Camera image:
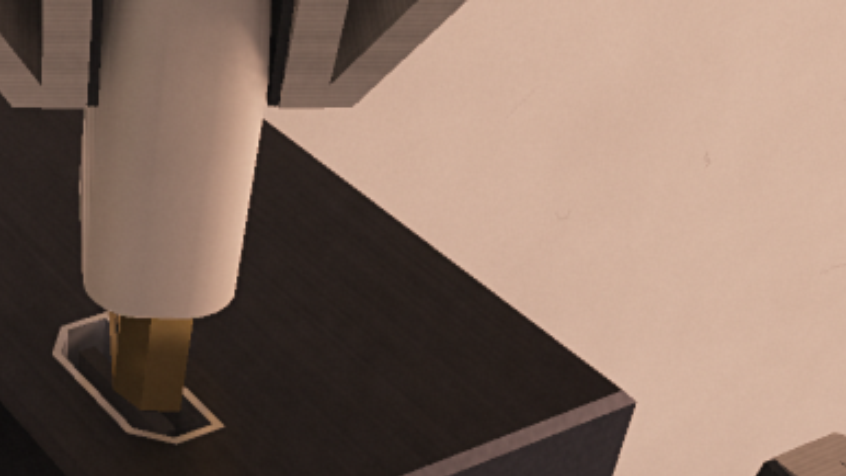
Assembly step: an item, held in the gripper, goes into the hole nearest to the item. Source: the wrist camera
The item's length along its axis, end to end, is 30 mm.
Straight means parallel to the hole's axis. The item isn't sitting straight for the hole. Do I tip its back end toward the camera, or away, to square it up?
Away

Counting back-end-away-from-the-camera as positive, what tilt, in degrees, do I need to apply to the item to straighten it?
3 degrees

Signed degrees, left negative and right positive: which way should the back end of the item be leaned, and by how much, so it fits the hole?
-2°

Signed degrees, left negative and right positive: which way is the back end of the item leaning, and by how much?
+2°

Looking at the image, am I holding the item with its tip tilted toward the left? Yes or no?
Yes

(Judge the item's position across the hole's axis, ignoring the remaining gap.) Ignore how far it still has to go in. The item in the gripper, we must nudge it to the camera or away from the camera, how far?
To the camera, 1 mm.

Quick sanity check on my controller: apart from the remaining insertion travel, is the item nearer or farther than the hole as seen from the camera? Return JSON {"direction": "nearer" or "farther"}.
{"direction": "farther"}

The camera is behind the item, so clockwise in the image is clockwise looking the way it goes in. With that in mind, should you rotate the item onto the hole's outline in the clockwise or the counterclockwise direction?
Rotate it in the counterclockwise direction.

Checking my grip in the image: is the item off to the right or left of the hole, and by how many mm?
Right, 1 mm

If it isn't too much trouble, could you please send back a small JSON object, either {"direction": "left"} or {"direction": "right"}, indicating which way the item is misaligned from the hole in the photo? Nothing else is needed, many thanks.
{"direction": "right"}

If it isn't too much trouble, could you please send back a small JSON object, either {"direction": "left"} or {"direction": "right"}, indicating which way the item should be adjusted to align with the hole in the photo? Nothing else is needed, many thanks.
{"direction": "left"}
